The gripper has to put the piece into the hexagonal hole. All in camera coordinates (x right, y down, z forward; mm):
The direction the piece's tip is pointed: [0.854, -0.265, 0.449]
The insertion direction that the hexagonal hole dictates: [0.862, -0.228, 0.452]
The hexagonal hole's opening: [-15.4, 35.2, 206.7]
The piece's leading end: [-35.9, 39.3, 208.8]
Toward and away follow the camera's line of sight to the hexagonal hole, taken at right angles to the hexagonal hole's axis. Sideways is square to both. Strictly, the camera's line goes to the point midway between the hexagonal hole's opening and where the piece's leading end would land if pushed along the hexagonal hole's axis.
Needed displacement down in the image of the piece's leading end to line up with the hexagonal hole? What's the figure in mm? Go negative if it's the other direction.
3.0
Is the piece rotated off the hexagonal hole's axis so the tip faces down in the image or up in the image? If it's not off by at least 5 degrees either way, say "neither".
neither
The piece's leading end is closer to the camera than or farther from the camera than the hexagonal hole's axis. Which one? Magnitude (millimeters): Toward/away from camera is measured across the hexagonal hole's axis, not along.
Farther, 11.0 mm
